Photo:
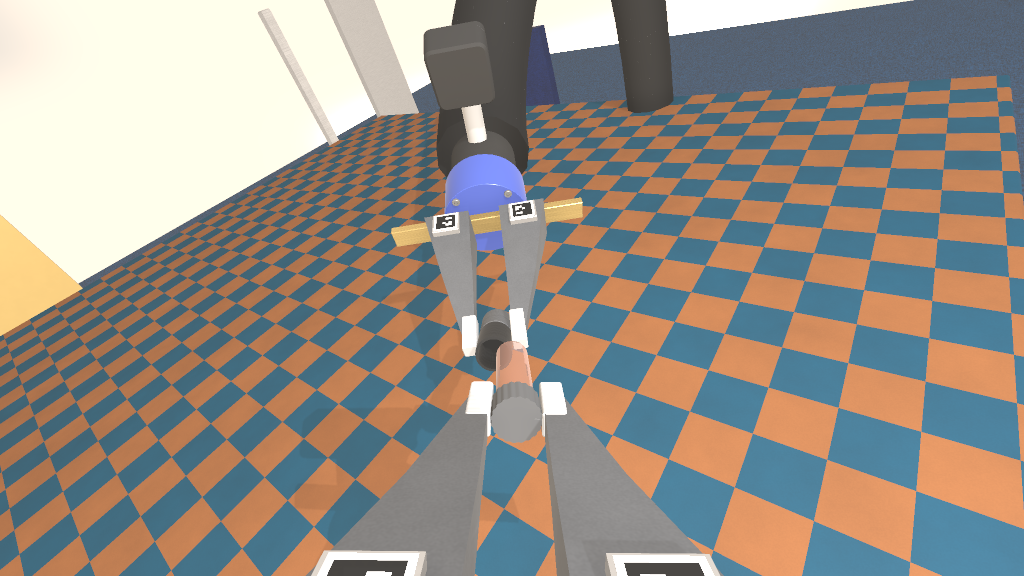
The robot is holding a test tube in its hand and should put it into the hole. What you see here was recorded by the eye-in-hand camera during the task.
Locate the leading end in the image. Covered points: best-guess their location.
(511, 354)
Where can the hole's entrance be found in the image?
(493, 354)
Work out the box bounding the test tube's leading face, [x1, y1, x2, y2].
[497, 341, 525, 367]
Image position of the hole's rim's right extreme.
(509, 355)
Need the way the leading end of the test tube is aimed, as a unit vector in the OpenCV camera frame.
[-0.03, -0.26, 0.96]
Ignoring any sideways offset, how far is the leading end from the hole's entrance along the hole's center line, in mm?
30.2 mm
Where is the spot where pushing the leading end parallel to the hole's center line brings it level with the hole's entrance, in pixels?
(512, 329)
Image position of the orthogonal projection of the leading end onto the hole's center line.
(490, 382)
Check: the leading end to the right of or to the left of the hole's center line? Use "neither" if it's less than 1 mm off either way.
Right
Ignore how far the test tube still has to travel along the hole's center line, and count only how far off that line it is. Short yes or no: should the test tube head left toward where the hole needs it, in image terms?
Yes
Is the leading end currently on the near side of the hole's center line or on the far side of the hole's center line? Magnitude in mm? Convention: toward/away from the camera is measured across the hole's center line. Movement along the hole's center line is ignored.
Near side, 13.4 mm
